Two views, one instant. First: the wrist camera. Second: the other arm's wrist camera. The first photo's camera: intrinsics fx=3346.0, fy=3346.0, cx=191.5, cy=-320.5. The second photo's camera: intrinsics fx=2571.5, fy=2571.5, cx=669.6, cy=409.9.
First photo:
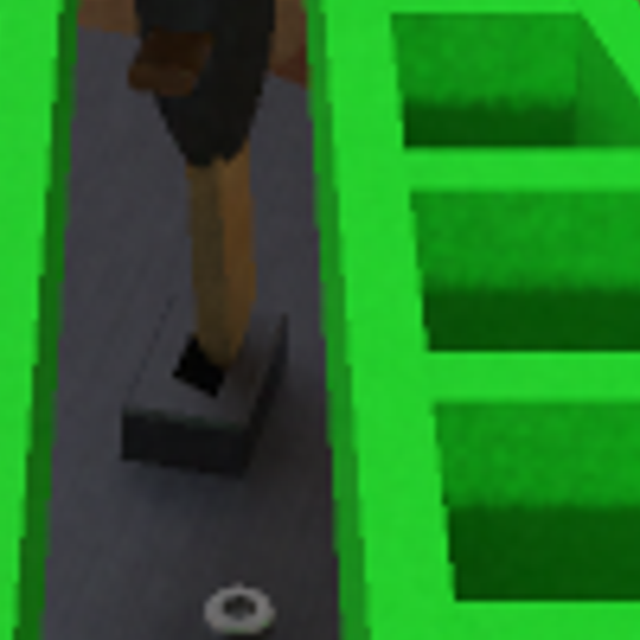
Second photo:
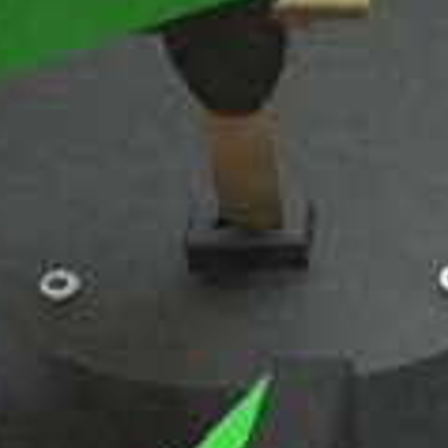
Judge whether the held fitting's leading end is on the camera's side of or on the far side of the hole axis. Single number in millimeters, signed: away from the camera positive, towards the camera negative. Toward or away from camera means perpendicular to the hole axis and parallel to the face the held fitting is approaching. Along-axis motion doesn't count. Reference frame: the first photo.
0.6
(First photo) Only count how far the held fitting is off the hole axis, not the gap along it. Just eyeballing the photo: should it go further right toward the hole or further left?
It should go further left.
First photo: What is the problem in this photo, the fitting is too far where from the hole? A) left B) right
B
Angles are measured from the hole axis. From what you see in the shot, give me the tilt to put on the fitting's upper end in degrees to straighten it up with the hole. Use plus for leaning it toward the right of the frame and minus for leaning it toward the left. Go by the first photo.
3°
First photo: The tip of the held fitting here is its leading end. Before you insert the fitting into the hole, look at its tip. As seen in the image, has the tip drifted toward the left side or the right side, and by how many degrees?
The right side, 3 degrees
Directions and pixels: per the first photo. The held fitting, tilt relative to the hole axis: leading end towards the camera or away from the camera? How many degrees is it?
1° towards
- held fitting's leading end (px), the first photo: [225, 350]
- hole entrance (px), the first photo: [206, 358]
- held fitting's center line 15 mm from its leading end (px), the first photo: [214, 150]
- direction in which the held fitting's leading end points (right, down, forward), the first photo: [0.05, 0.91, 0.40]
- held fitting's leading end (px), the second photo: [255, 222]
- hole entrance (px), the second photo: [247, 217]
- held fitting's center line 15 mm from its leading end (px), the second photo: [236, 109]
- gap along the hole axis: 0.2 mm
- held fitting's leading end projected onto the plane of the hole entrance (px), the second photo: [255, 224]
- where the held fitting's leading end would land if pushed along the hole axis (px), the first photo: [225, 352]
